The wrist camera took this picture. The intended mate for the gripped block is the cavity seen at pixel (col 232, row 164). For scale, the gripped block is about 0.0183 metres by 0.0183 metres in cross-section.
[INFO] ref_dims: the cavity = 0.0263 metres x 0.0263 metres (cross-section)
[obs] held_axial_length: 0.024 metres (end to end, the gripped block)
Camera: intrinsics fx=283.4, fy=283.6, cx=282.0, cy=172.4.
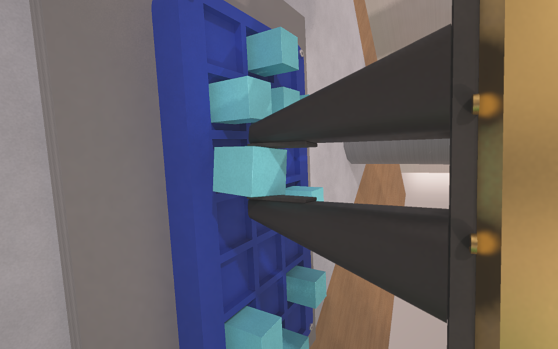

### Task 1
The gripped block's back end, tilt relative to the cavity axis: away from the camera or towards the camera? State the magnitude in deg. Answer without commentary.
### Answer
11° towards

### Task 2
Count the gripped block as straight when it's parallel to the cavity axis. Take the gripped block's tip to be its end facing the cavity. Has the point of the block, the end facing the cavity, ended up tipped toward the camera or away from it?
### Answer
Away from it

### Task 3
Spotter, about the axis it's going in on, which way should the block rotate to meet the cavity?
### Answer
Counterclockwise

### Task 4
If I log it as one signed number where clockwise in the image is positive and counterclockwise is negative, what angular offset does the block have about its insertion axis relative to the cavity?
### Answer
6°

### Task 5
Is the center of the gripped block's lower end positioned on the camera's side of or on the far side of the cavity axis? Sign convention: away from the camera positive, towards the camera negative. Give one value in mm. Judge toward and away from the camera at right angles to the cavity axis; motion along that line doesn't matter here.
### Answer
-16

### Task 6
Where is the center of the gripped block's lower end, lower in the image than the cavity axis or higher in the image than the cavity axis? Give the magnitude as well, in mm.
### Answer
2 mm lower

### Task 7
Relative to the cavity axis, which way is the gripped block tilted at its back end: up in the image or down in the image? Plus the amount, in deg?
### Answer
2° down

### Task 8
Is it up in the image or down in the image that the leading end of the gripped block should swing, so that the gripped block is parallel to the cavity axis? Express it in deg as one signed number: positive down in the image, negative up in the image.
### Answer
2

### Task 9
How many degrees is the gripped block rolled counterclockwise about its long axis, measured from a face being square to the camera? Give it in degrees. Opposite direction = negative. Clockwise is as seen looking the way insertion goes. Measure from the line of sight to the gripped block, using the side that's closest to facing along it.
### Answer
2
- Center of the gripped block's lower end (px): [231, 169]
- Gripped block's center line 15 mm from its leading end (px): [254, 171]
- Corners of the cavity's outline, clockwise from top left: [212, 138], [247, 138], [249, 186], [215, 194]
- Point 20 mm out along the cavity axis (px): [264, 164]
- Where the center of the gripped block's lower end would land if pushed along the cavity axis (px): [208, 169]
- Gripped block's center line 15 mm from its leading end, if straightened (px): [258, 169]
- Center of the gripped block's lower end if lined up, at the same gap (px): [253, 164]
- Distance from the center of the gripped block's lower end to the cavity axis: 17 mm
